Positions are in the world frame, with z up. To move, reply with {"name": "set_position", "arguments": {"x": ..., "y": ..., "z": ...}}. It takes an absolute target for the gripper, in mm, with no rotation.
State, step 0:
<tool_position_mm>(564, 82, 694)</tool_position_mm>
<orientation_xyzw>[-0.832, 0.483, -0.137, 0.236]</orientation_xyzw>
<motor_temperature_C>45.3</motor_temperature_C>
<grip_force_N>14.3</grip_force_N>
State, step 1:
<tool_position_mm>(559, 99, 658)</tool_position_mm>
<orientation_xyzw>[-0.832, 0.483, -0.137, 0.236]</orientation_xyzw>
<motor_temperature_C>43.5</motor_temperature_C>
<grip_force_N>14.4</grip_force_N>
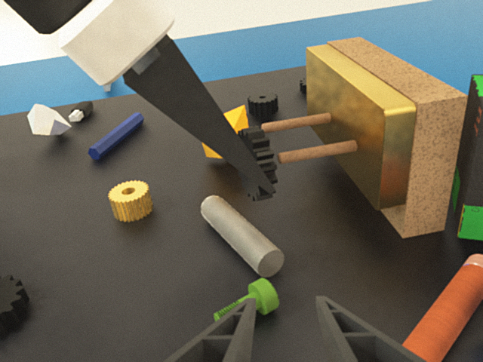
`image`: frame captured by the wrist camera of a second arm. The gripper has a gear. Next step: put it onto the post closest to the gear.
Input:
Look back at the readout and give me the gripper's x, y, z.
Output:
(559, 99, 658)
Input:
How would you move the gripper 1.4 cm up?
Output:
{"name": "set_position", "arguments": {"x": 559, "y": 99, "z": 672}}
